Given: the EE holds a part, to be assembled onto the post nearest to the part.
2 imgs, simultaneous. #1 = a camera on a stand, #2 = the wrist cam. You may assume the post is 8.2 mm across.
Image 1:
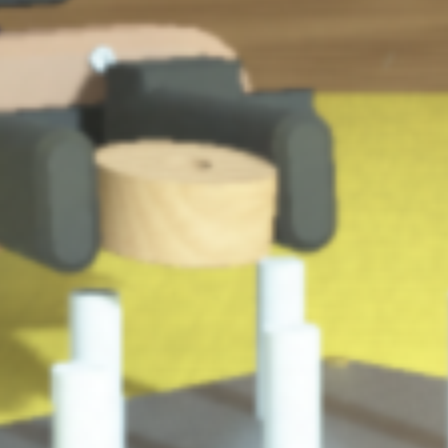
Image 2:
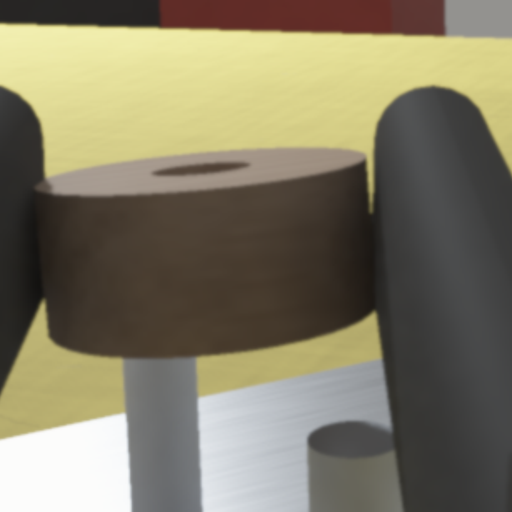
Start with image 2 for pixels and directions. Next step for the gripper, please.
Tilt the part's top 3 deg to the right and 6 deg nearer to the camera, pivoting on its lower end. Move the part 11.8 mm to the right and 7.9 mm nearer to the camera. Then slide it straight on.
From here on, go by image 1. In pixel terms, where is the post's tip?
[95, 292]
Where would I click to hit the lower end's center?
[178, 244]
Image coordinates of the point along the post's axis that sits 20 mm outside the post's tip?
[94, 170]
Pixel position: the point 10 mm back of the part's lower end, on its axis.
[183, 184]
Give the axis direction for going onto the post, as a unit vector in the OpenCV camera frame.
[0.01, 1.00, 0.09]
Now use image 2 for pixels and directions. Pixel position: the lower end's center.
[214, 318]
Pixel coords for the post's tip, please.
[354, 438]
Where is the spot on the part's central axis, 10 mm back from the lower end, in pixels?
[204, 207]
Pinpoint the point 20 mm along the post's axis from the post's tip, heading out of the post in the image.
[349, 211]
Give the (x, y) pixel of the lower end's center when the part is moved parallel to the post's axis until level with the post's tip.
[218, 409]
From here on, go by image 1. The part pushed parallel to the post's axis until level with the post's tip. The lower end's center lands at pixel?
[179, 296]
